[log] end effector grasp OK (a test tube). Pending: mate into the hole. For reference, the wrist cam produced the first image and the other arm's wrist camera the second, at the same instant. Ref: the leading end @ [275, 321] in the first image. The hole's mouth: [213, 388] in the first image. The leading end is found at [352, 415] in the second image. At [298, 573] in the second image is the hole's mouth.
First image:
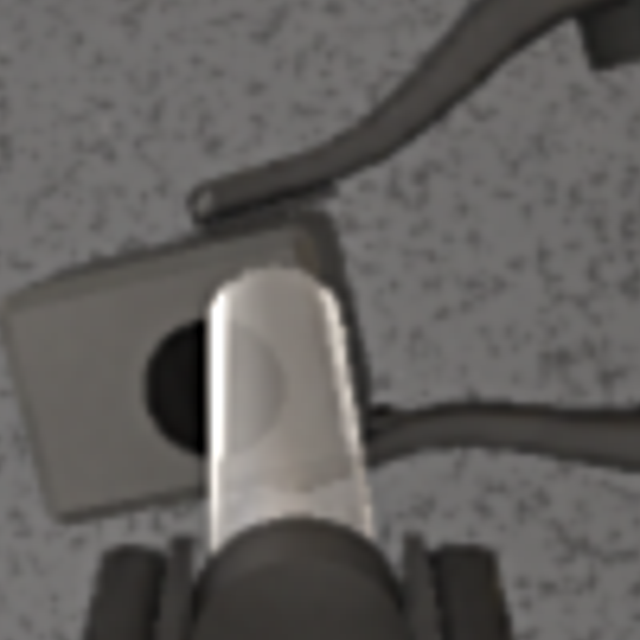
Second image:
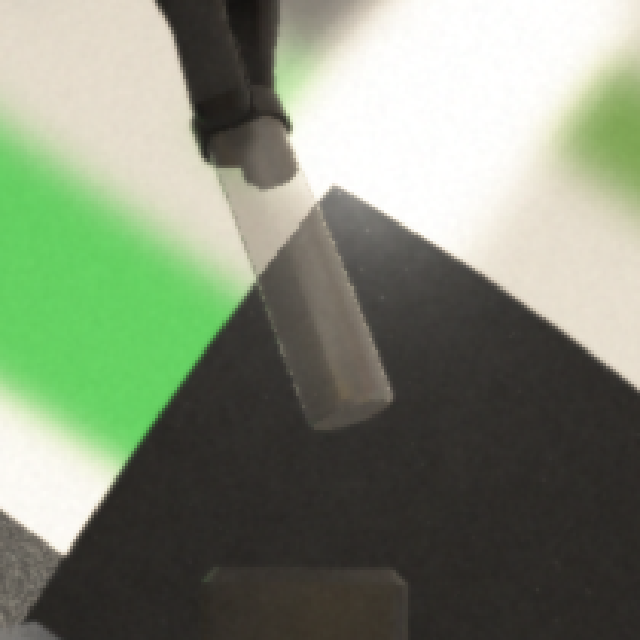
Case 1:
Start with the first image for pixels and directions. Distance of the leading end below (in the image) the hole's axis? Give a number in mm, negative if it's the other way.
-9.9
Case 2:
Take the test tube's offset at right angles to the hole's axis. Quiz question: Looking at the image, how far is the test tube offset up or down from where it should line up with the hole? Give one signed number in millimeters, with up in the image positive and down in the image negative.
+9.9 mm
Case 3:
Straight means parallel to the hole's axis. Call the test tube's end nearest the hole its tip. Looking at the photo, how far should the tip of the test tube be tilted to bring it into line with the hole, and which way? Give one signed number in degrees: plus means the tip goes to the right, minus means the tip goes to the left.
7°
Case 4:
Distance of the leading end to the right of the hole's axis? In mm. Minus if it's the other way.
8.4
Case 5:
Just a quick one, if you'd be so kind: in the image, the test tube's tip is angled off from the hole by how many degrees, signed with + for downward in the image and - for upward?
-18°
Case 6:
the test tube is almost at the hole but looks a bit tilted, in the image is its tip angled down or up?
its tip is angled up.
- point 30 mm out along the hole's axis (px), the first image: [171, 442]
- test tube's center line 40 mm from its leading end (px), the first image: [292, 555]
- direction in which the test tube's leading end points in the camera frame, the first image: [0.01, -0.38, 0.92]
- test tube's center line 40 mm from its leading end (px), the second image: [259, 172]
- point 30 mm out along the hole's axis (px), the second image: [301, 374]
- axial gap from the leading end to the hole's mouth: 20.7 mm
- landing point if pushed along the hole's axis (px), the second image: [350, 569]
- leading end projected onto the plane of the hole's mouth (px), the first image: [292, 298]
